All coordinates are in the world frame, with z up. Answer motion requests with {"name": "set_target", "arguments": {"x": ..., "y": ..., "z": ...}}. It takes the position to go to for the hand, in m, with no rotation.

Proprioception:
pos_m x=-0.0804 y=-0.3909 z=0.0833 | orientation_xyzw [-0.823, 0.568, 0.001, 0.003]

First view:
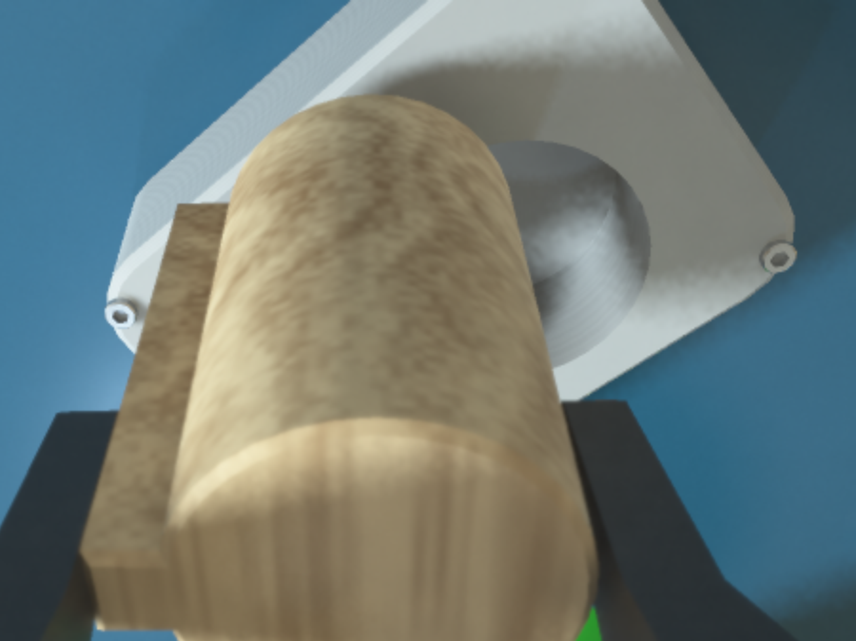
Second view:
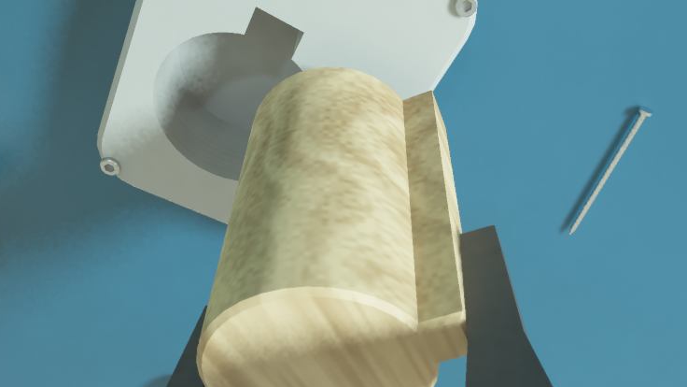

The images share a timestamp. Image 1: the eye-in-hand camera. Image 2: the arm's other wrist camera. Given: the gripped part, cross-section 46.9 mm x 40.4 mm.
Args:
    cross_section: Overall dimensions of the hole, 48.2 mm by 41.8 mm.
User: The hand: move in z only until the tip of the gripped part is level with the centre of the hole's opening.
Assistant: {"name": "set_target", "arguments": {"x": -0.0804, "y": -0.3909, "z": 0.0748}}
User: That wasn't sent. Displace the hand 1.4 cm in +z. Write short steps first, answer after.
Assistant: Now at x=-0.0804 y=-0.3909 z=0.0833
Move by x=0.0000 y=0.0000 z=0.0140
x: -0.0804 + 0.0000 = -0.0804
y: -0.3909 + 0.0000 = -0.3909
z: 0.0833 + 0.0140 = 0.0973
So: {"name": "set_target", "arguments": {"x": -0.0804, "y": -0.3909, "z": 0.0973}}
